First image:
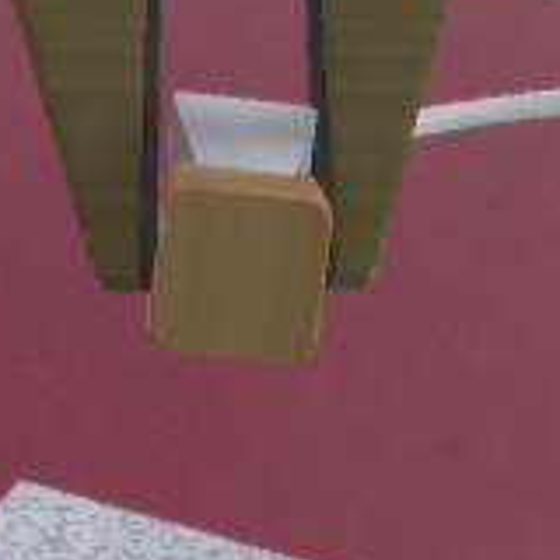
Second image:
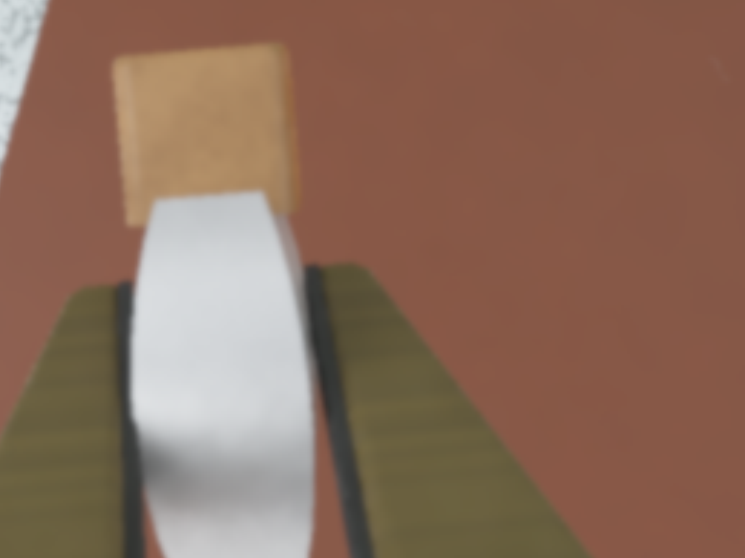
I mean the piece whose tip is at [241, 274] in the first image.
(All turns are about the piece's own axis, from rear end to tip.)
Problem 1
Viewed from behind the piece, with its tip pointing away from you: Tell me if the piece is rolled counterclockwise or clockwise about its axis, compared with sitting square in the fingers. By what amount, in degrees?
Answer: 6° counterclockwise
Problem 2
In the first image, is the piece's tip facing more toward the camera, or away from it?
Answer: Toward
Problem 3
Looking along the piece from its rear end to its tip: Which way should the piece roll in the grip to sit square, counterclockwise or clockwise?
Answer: Clockwise
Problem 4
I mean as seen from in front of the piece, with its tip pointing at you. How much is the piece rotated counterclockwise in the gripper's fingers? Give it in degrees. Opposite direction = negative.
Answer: -6
